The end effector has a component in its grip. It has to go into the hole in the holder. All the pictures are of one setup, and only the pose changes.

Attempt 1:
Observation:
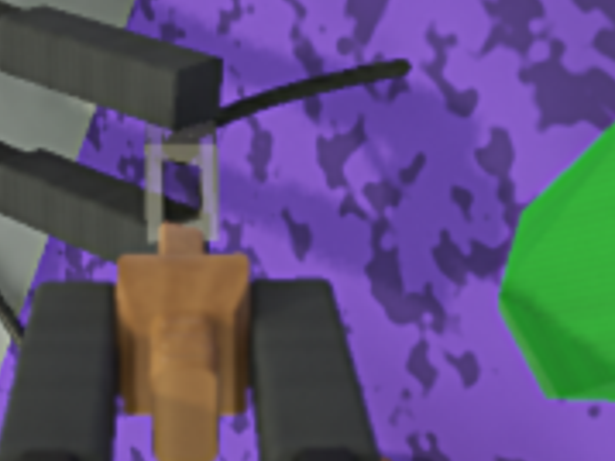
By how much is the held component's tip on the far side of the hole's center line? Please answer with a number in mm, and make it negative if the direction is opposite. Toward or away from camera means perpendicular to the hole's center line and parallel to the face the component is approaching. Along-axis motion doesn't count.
0.0
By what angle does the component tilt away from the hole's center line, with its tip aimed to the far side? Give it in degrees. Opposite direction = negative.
0.0
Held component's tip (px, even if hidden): x=182, y=257
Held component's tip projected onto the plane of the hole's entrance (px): x=181, y=193
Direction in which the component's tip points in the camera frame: [0.03, -0.34, 0.94]

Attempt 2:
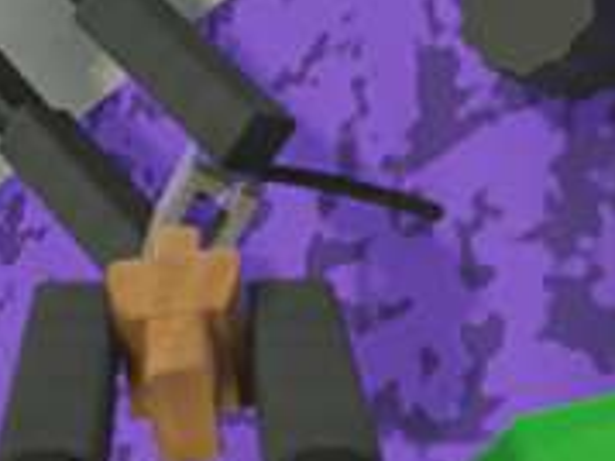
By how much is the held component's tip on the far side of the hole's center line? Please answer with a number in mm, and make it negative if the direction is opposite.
-0.9
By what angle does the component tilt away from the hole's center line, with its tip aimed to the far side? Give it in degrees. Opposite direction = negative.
-1.0
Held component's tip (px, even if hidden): x=181, y=257
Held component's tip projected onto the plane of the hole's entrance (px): x=188, y=222
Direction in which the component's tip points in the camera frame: [0.03, -0.34, 0.94]

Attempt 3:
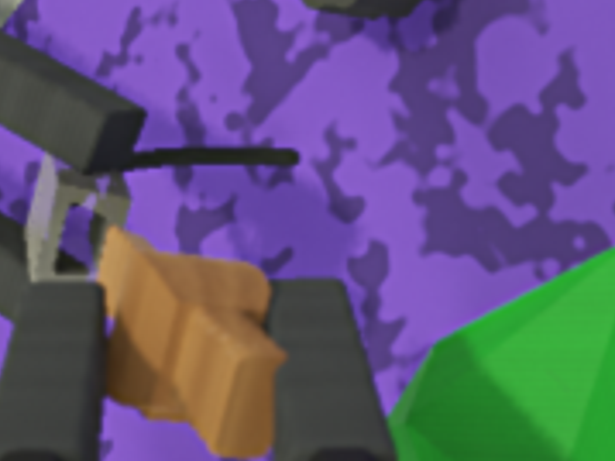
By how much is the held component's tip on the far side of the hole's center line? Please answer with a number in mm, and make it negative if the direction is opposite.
-0.1
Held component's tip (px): x=120, y=263
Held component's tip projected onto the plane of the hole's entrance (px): x=111, y=234
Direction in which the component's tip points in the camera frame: [-0.32, -0.30, 0.90]

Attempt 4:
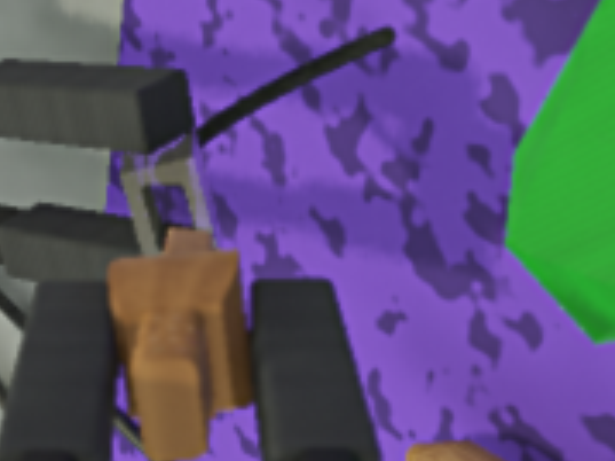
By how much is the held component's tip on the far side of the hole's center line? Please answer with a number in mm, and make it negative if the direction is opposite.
1.0
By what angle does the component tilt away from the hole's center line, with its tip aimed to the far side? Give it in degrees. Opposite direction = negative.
0.3
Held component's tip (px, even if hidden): x=194, y=262
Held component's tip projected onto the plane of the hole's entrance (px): x=193, y=221
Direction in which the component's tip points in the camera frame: [0.10, -0.31, 0.95]

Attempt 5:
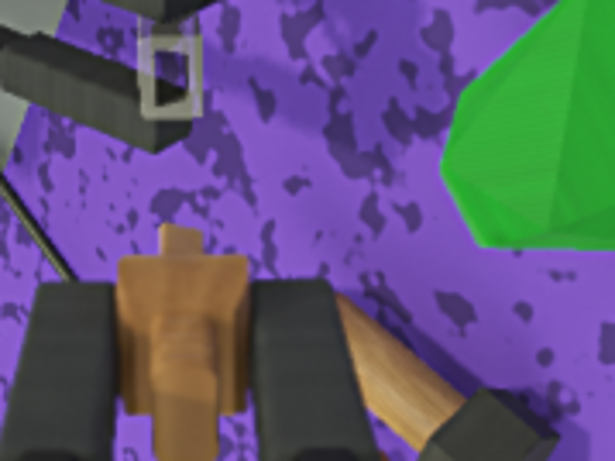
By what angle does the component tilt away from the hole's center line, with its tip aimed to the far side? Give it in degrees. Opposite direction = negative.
7.7
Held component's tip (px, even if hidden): x=182, y=257
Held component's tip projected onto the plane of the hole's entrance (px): x=163, y=78
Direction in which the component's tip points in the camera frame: [0.03, -0.34, 0.94]
